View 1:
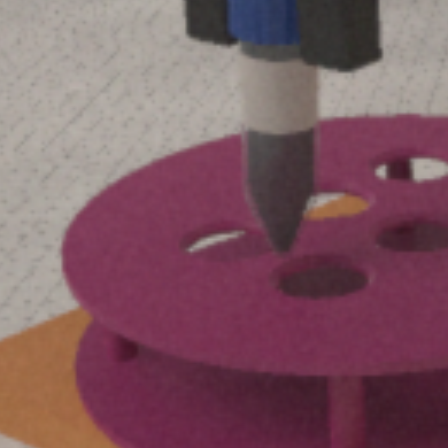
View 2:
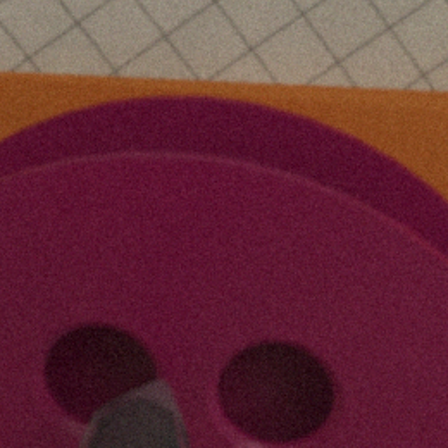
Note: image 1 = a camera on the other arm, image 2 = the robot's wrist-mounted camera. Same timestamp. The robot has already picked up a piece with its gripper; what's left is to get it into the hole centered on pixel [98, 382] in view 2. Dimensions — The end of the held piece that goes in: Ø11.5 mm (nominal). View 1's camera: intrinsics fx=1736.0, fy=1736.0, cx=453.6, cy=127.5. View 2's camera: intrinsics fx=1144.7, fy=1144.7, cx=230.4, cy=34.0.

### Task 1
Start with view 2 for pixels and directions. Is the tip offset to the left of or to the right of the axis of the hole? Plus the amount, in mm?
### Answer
right, 7.3 mm
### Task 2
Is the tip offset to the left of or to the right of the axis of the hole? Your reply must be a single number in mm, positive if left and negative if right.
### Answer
-7.3
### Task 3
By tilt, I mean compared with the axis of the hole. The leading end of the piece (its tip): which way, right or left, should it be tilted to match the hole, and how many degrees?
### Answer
Left, 4°
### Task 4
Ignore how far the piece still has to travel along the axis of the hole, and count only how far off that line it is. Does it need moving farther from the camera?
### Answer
Yes.
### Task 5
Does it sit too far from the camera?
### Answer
No.
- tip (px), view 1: (282, 253)
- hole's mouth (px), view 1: (322, 275)
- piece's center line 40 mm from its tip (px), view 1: (278, 6)
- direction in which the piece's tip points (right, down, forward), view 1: [-0.02, 0.92, 0.39]
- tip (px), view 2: (159, 390)
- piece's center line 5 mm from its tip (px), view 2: (150, 415)
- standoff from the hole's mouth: 1.8 mm
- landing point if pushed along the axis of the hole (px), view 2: (162, 382)
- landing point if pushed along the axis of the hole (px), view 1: (283, 264)
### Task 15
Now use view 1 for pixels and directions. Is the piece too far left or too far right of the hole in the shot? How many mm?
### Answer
Left, 5.8 mm
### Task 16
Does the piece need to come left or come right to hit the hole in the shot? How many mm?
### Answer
Right, 5.8 mm
